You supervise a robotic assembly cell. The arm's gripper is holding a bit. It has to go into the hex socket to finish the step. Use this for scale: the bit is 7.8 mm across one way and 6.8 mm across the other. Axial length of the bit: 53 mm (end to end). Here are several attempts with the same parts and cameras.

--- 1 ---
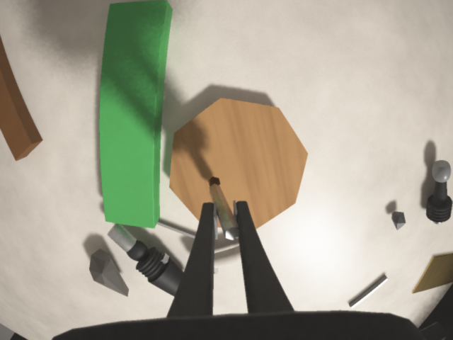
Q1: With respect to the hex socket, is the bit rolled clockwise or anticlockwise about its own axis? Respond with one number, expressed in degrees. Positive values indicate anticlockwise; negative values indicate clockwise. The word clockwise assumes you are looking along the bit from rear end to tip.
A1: -12
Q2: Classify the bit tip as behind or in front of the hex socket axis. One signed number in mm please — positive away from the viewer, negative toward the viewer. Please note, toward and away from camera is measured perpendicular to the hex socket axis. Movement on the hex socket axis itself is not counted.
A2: 1.6
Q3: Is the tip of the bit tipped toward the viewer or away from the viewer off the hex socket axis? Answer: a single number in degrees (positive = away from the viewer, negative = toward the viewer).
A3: 1
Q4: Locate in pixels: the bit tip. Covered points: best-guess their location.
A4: (214, 189)

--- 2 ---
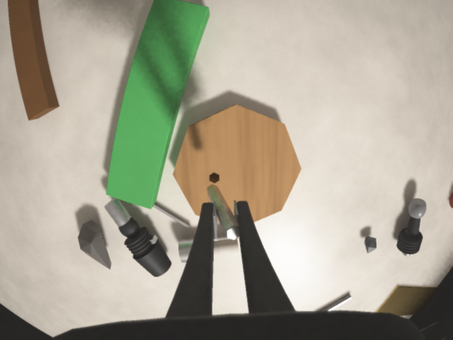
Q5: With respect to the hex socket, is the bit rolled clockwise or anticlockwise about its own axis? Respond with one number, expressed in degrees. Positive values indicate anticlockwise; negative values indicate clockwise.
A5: 0
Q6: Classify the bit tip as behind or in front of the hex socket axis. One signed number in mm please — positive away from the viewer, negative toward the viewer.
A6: -1.0
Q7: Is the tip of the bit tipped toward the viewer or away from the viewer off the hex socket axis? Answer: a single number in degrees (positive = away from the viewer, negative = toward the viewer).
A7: 1
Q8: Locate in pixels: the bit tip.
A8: (212, 189)

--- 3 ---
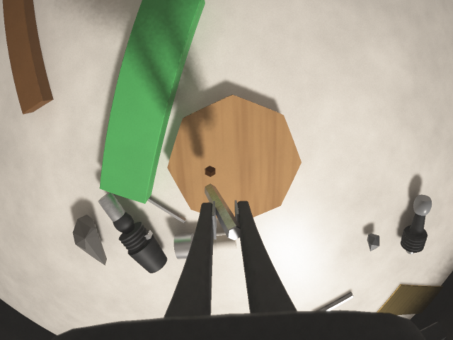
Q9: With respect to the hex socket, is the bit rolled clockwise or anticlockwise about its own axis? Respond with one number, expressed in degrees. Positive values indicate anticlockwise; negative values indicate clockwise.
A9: -8
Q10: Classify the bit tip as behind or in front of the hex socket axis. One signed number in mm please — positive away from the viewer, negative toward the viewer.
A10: 4.6
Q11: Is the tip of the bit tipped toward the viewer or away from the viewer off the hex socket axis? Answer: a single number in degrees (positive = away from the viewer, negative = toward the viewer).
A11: 3
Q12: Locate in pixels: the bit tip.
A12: (209, 189)
